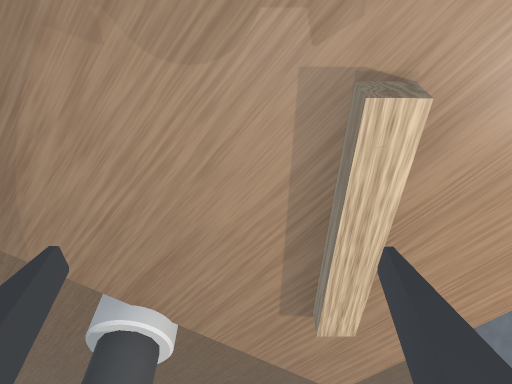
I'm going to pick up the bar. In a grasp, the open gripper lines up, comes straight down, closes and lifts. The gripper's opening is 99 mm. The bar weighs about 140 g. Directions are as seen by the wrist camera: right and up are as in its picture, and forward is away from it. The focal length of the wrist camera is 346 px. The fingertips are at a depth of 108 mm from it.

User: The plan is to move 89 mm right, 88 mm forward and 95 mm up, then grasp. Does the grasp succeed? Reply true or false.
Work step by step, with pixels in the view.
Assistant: Open fingertips: [307, 61] and [481, 61]
Their height above the table: 8 mm
Way in: clear.
Between the pads: nothing. They close 8 mm to the side of it.
Answer: false
